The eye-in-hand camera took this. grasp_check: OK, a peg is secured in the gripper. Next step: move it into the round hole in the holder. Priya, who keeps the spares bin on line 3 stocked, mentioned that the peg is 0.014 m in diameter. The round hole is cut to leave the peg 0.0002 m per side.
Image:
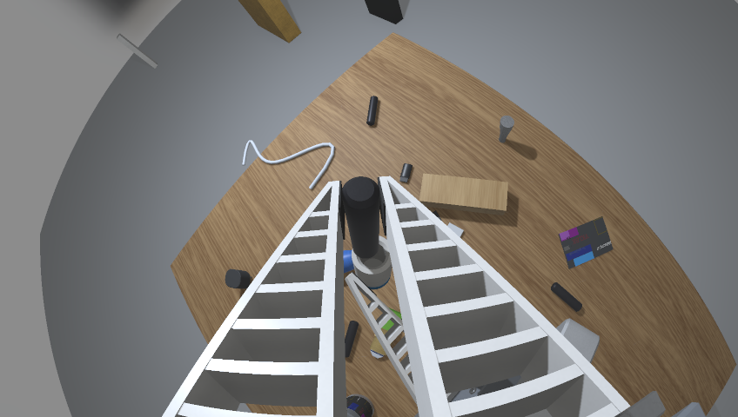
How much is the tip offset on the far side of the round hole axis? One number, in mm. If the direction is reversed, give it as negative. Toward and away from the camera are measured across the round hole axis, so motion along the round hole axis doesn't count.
3.7
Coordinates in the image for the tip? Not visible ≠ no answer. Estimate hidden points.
(365, 247)
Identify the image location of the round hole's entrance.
(372, 253)
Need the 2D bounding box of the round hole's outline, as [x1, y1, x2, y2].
[359, 241, 386, 266]
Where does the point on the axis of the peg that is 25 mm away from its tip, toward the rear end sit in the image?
(363, 227)
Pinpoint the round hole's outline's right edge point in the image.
(386, 253)
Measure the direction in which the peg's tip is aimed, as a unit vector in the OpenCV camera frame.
[0.02, 0.48, 0.87]
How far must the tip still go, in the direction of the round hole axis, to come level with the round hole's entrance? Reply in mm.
0.6 mm
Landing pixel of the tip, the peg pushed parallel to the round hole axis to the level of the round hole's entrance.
(365, 247)
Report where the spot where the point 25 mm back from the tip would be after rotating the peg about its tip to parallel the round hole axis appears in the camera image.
(363, 227)
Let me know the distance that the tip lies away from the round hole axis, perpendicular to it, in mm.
5.0 mm
